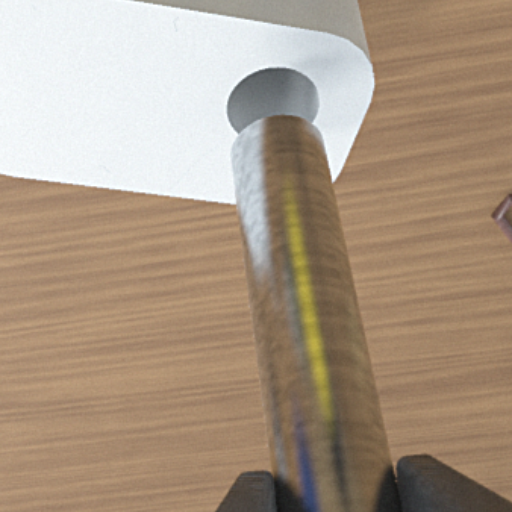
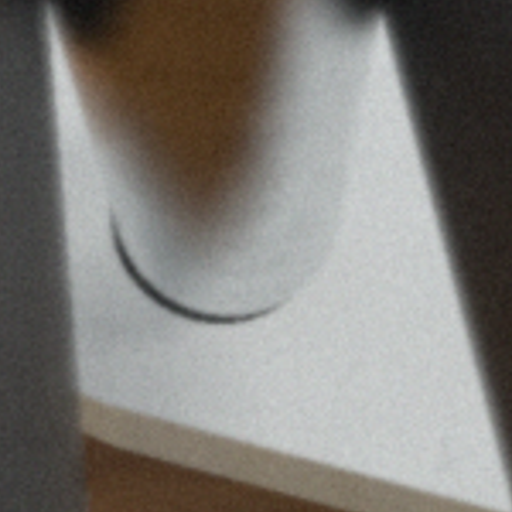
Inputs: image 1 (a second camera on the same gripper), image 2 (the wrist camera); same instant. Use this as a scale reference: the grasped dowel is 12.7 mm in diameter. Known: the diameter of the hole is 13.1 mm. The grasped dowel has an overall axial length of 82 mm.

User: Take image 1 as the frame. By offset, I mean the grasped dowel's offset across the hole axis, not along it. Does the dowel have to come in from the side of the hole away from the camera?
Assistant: No
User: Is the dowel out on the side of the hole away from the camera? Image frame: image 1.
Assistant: No
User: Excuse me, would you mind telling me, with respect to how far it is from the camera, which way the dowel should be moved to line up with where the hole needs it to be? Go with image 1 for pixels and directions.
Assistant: Farther from the camera
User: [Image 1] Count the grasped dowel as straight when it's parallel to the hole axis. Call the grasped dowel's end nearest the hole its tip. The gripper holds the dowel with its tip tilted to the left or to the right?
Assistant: The tip is tilted to the left.
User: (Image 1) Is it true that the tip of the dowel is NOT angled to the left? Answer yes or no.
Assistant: no
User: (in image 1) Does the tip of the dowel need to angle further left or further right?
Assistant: Further right
